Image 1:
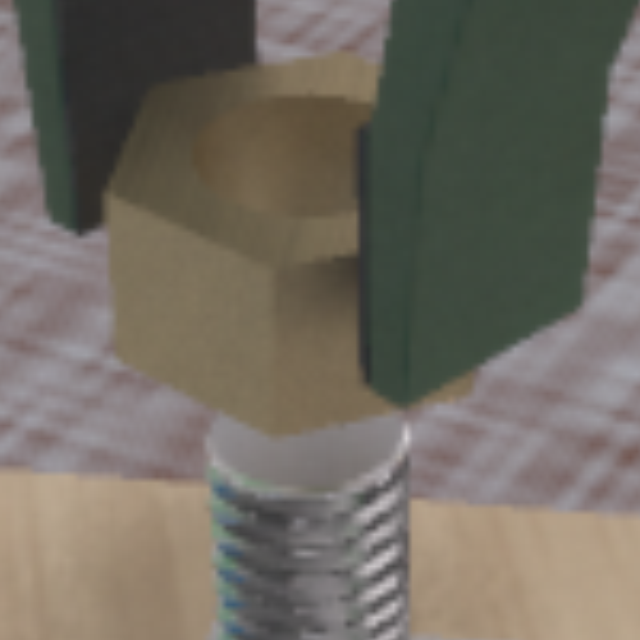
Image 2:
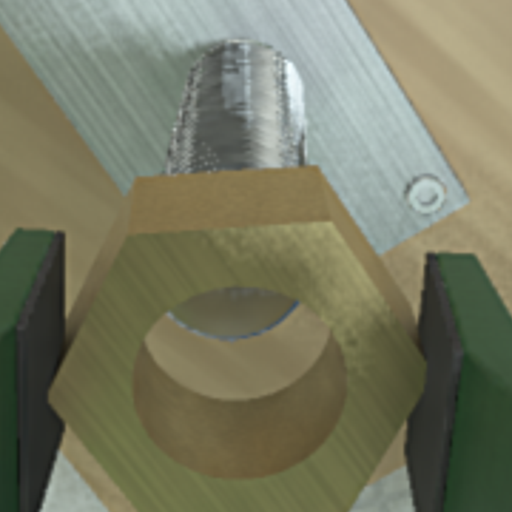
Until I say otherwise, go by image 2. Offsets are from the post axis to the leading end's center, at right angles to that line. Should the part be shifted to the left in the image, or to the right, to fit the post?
It should be shifted to the left.

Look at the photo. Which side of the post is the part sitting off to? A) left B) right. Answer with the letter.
B

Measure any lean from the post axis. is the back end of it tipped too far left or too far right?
right

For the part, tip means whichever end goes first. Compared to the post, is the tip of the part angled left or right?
Left.
